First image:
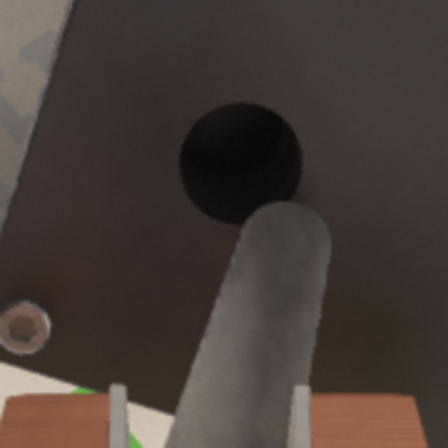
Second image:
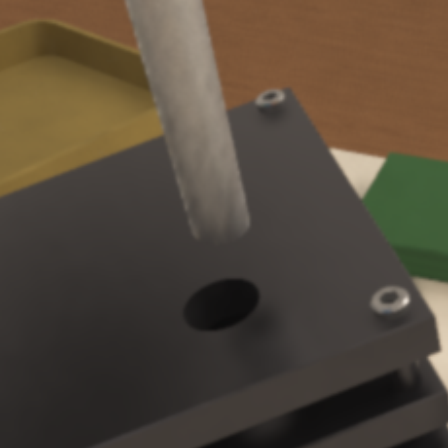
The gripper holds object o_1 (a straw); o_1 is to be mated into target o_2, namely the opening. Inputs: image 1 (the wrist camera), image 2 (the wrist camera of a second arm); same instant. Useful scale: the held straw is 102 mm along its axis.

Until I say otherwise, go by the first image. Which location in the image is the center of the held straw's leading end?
[285, 245]

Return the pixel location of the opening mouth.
[241, 164]

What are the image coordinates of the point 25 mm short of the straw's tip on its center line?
[263, 326]

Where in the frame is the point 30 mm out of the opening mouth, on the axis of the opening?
[262, 232]

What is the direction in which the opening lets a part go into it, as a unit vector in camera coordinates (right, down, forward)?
[-0.04, -0.34, 0.94]

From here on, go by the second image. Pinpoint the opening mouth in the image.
[221, 304]

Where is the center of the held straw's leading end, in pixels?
[220, 224]

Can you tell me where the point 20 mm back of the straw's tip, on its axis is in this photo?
[192, 113]

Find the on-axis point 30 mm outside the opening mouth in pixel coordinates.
[152, 138]

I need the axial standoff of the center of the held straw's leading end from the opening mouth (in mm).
10

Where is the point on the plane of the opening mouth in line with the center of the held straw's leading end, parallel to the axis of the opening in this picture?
[239, 274]

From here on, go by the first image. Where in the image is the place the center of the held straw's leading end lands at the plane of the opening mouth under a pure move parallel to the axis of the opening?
[277, 222]

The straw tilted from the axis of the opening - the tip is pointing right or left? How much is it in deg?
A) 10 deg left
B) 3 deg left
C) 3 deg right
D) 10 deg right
D

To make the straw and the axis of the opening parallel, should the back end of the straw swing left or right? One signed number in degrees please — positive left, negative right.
-10

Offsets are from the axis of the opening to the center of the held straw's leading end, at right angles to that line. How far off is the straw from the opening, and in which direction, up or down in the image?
7 mm down

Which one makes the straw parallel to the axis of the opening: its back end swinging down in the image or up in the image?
up

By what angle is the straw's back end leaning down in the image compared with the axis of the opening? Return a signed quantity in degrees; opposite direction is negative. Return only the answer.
+2

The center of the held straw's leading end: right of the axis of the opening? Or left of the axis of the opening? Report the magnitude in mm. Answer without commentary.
4 mm right

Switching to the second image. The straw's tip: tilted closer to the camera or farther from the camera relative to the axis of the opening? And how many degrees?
8 deg farther

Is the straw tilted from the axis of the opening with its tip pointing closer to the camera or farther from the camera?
farther
